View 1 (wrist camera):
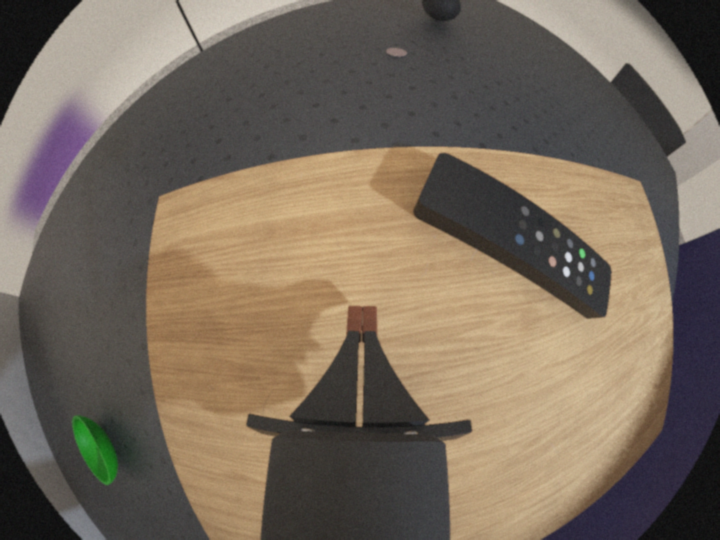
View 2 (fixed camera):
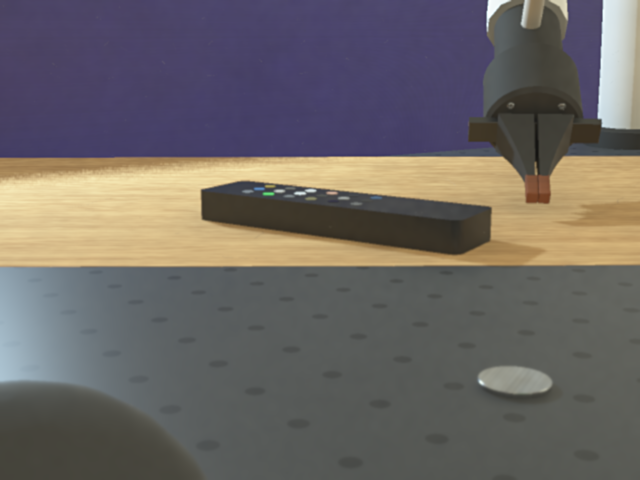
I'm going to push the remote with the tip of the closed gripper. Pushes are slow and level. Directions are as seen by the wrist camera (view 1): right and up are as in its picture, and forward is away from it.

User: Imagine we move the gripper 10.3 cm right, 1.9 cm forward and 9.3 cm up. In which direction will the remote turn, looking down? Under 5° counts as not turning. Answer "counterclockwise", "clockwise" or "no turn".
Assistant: clockwise

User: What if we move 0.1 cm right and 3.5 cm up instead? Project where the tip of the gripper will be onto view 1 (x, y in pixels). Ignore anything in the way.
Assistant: [363, 246]

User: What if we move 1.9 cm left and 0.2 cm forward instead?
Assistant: [327, 310]
